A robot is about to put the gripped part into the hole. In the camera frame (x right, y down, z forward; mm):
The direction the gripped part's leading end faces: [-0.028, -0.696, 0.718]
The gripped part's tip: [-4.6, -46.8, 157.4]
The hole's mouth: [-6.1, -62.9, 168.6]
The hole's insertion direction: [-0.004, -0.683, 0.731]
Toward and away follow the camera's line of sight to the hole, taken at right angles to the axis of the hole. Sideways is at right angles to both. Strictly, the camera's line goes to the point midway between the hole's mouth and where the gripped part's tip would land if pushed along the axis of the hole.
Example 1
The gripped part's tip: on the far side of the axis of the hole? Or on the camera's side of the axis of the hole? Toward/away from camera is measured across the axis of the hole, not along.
far side

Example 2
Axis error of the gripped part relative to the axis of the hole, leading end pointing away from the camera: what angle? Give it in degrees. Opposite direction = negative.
-1

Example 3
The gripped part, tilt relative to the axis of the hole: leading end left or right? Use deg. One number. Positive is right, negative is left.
-1

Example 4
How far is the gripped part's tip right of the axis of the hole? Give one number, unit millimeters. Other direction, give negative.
+1.7
